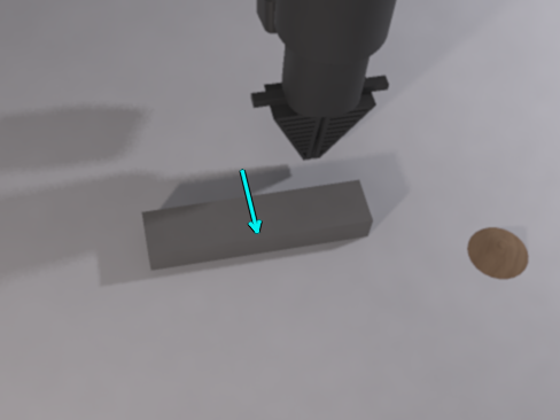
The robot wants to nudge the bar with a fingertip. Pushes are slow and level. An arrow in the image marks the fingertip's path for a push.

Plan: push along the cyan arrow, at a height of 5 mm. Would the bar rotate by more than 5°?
No.
